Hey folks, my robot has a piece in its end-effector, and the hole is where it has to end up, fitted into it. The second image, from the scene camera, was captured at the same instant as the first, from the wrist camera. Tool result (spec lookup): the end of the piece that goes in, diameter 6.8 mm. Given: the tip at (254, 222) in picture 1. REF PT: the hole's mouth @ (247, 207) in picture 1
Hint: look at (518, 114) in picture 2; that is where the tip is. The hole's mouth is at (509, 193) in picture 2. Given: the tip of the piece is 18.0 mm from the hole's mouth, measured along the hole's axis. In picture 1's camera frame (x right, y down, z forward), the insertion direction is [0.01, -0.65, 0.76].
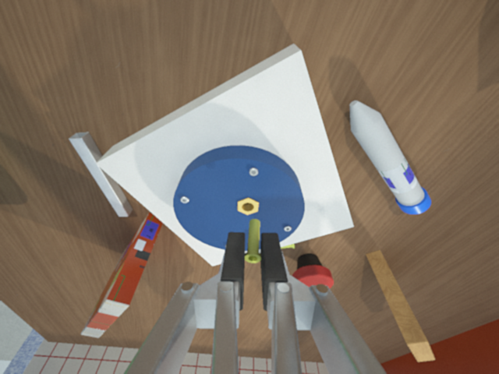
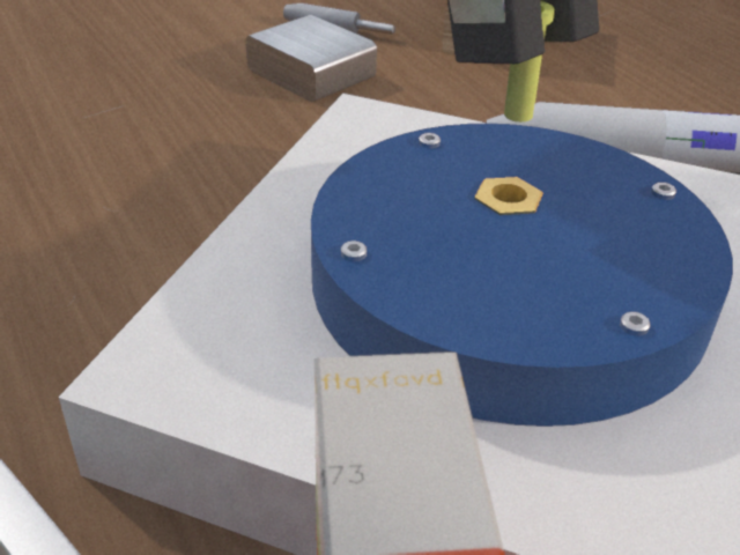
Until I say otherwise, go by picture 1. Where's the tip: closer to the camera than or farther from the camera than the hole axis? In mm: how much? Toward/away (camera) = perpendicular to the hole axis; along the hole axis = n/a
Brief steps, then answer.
Picture 1: tip at (254, 222), hole at (247, 207)
Picture 2: tip at (518, 114), hole at (509, 193)
Let g be the gap along the axis, d the offset away from picture 1's camera, and s the offset to the right in picture 1
s ≈ 4.6 mm
In picture 1 it looks 9.7 mm out along the axis: 0.7 g + 0.71 d - 0.01 s = 9.7
In picture 2 it looks 18.5 mm out along the axis: 0.85 g - 0.31 d + 0.43 s = 18.5
Solving: g = 18.0 mm, d = -4.0 mm
So: Closer, 4.0 mm
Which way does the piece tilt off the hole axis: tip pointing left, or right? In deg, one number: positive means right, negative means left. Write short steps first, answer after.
Tip at (254, 222)
20 mm back along its center line: (253, 249)
If it were straight, that would be at (255, 248)
The difference has a component of 1.8 px left
At about 1.74 px/mm, that's 1.8 / 1.74 = 1.0 mm
Its tail end leans asin(1.0 / 20) = 3° that way, so its tip points right
So: 3
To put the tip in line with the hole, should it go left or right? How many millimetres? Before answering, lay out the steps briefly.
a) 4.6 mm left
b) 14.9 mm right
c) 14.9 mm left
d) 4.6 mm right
Tip at (254, 222), hole at (247, 207)
Gap along the axis ≈ 18.0 mm
Pushed straight in, it lands at (254, 202)
Its miss has a component of 6.4 px right
Scale that way ≈ 1.4 px/mm
Offset = 6.4 / 1.4 = 4.6 mm
So: a
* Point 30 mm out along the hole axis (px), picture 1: (247, 241)
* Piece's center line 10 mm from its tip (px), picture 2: (523, 76)
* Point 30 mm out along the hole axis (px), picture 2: (527, 78)
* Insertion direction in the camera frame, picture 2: [-0.03, 0.78, 0.62]
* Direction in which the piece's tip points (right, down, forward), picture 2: [0.00, 0.75, 0.66]
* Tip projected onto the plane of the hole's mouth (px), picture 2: (508, 179)
